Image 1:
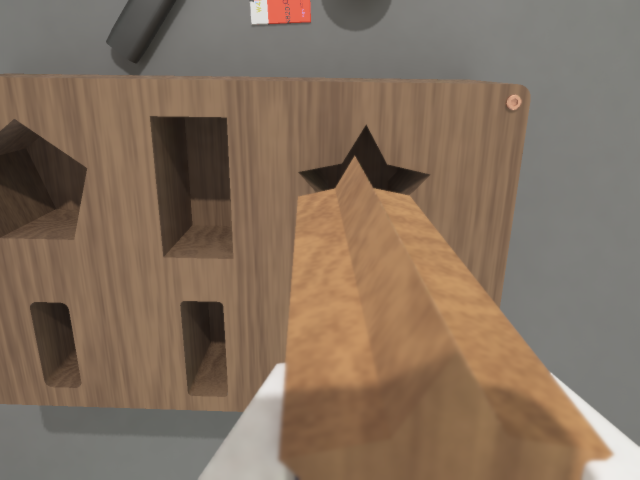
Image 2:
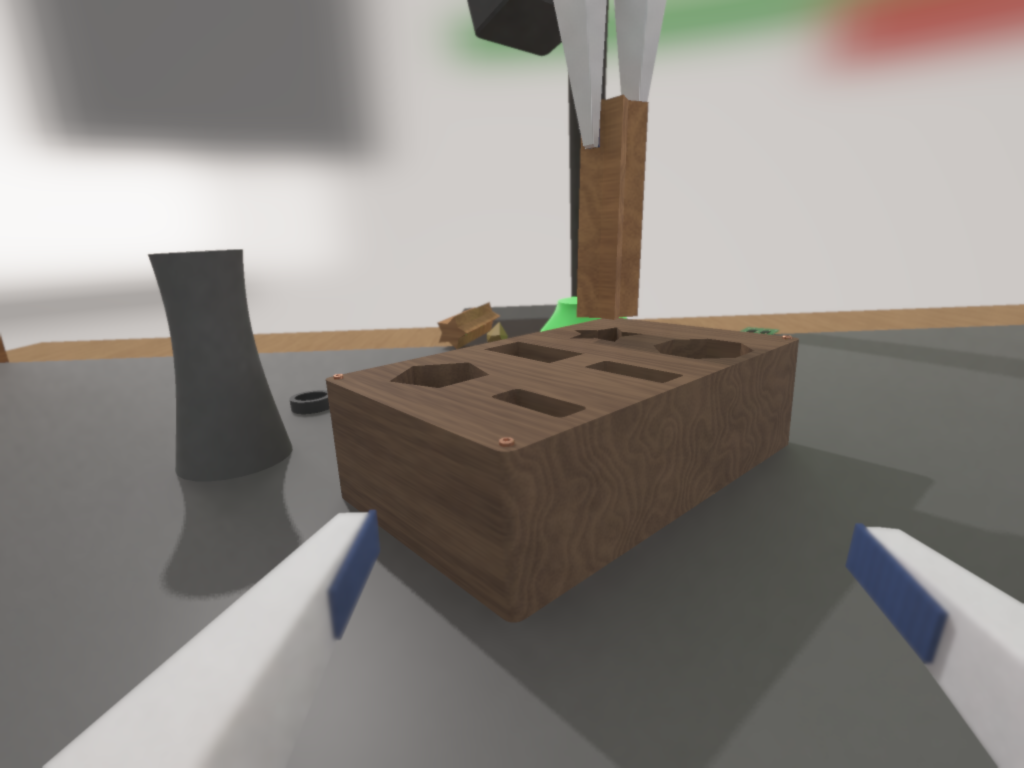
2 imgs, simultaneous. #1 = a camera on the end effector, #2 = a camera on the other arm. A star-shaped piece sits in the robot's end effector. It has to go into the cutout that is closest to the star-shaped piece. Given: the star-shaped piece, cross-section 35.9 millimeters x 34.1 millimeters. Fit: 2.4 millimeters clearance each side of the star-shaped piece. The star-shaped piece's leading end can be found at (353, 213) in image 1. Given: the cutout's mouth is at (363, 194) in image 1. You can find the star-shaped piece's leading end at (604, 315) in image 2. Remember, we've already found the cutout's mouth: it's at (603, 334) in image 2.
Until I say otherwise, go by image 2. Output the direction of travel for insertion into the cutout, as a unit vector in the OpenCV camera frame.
[0.04, 0.96, 0.27]

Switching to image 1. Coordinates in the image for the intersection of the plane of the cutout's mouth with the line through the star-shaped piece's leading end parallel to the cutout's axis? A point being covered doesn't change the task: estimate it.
(352, 204)

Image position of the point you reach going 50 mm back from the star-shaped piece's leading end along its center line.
(372, 274)

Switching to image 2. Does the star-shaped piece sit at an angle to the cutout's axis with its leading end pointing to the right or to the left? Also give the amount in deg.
Left, 2°

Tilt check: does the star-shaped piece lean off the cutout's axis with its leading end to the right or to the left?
Left

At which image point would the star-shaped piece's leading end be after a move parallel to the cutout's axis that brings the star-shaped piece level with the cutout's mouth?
(604, 335)

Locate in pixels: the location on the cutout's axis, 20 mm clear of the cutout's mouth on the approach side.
(603, 300)

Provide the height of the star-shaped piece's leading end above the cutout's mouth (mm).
11.7 mm

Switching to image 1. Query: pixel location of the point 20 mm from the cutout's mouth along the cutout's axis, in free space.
(366, 210)

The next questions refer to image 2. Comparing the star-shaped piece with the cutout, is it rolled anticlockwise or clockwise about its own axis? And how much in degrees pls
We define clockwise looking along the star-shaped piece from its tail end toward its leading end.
Anticlockwise, 1°

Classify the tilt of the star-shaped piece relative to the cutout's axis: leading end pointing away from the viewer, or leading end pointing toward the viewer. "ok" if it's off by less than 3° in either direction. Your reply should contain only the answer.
ok

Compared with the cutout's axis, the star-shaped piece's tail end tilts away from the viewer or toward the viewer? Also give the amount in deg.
Away, 2°

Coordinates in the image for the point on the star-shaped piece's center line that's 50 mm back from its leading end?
(607, 226)

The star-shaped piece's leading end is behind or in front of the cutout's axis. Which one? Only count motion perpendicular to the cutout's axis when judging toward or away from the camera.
In front

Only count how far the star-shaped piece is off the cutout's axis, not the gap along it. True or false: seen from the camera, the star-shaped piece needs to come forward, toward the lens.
False

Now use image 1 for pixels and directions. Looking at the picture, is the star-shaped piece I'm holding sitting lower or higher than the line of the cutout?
lower
